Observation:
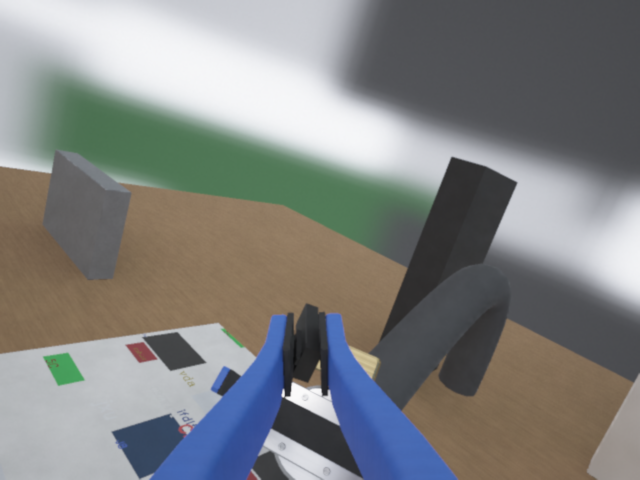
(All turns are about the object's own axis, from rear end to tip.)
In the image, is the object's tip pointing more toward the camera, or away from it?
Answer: Away

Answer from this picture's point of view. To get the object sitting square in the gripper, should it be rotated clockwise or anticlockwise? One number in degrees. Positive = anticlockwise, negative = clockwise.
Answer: 24

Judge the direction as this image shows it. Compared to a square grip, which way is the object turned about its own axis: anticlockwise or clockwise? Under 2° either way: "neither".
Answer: Clockwise

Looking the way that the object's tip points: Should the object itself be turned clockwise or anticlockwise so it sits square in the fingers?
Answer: Anticlockwise
